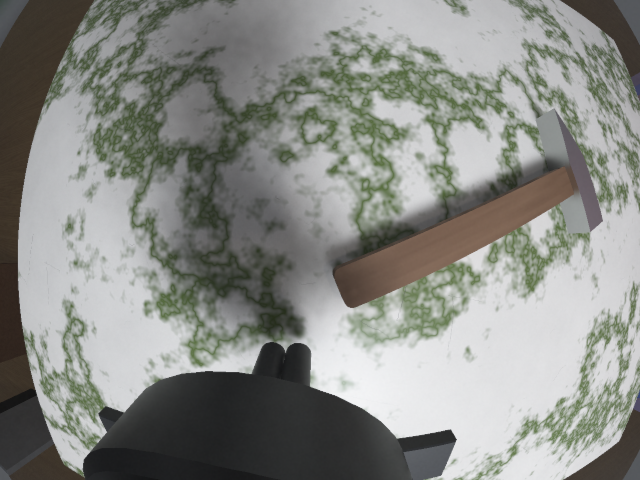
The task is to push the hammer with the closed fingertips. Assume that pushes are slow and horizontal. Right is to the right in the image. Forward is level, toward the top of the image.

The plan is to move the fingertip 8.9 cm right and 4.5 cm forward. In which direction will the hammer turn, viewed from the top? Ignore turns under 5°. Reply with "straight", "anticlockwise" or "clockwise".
straight

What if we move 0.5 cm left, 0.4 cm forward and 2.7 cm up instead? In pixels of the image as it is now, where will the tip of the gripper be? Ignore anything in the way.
(267, 364)

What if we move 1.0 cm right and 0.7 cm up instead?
(303, 357)

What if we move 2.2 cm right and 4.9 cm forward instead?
(328, 260)
